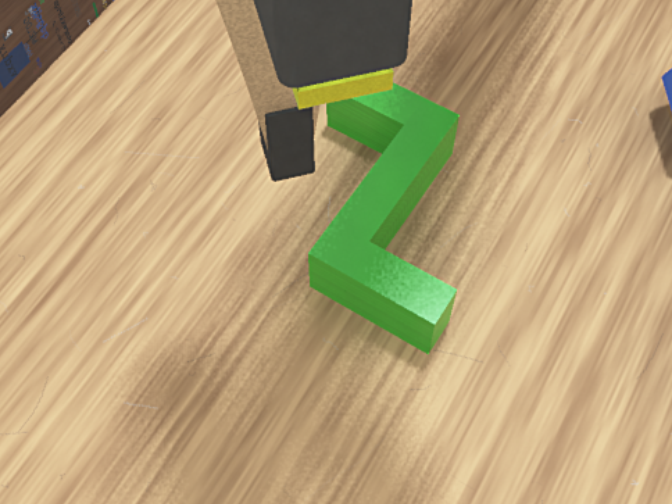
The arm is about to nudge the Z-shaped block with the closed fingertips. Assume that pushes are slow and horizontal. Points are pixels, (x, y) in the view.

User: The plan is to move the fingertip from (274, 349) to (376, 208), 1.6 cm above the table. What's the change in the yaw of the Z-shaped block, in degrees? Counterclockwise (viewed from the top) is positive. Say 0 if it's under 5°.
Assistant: 0

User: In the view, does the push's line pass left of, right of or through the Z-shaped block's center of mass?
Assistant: Through it

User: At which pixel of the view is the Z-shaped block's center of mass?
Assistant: (385, 199)

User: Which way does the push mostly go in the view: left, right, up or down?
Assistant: up
